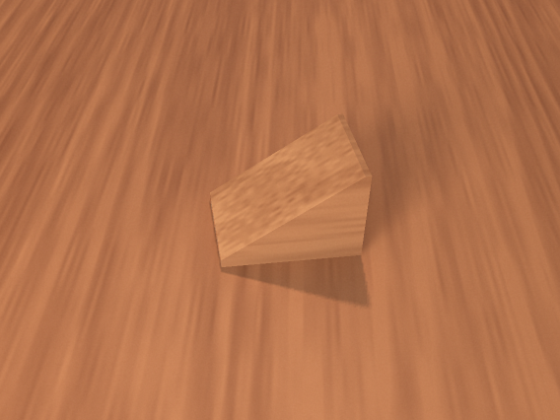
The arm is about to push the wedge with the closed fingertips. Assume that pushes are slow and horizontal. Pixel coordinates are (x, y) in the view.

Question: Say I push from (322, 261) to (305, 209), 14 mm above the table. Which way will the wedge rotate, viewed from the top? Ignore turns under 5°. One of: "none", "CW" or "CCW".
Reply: none
